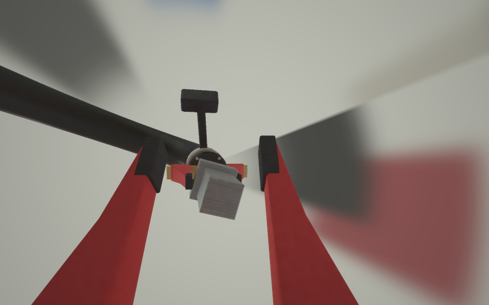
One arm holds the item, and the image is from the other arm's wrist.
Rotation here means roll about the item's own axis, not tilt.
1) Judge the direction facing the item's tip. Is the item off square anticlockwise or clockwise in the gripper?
Clockwise
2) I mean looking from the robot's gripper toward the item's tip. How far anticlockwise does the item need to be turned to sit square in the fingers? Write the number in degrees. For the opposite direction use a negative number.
-16
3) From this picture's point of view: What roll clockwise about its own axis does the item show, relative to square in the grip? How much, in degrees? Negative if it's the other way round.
16
